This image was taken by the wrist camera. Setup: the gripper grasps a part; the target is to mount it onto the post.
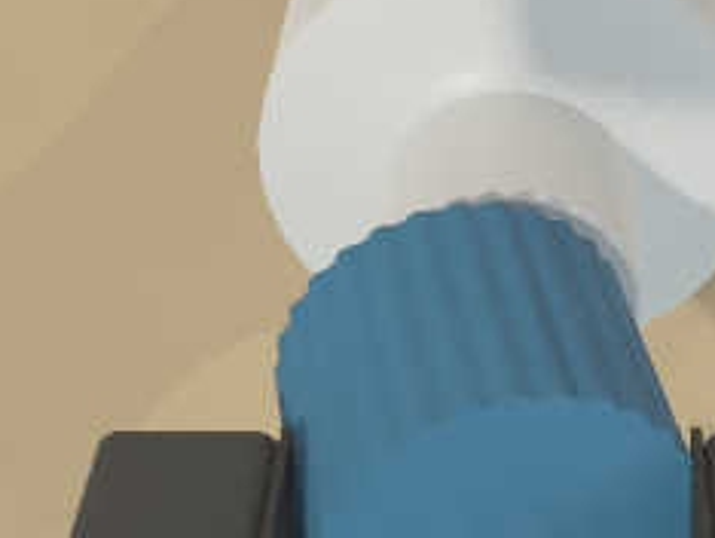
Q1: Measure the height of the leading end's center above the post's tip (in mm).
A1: 4.3 mm
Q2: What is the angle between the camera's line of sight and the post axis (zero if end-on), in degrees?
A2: 41°
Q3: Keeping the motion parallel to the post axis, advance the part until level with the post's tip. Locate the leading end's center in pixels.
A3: (456, 304)
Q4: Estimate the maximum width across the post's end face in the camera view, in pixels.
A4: 261 px
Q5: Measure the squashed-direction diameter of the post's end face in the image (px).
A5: 203 px
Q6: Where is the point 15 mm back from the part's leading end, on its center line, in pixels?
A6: (497, 507)
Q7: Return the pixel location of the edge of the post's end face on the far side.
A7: (500, 404)
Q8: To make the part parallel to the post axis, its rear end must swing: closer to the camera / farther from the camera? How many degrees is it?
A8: 0°
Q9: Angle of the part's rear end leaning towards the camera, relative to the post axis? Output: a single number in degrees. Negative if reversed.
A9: 0
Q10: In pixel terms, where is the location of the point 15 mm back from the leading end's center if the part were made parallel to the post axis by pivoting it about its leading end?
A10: (441, 510)
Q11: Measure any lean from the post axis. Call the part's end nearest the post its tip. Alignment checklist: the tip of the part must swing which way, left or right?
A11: right
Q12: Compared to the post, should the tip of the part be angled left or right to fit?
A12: Right.
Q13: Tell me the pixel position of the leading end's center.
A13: (453, 345)
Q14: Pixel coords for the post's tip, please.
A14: (506, 306)
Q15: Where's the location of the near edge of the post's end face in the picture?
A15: (512, 200)
